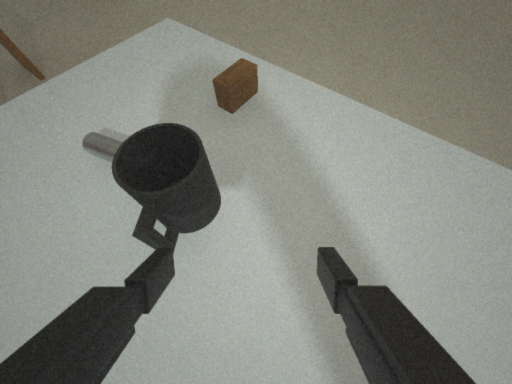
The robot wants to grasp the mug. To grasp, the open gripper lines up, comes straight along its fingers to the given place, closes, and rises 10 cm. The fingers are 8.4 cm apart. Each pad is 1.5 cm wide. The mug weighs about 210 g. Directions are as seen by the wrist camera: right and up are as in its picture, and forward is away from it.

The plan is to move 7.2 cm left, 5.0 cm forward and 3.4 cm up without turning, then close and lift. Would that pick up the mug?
Yes

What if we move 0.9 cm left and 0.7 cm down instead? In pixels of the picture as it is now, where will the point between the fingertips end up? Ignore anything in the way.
(229, 273)

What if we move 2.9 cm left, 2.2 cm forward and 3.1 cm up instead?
(204, 206)
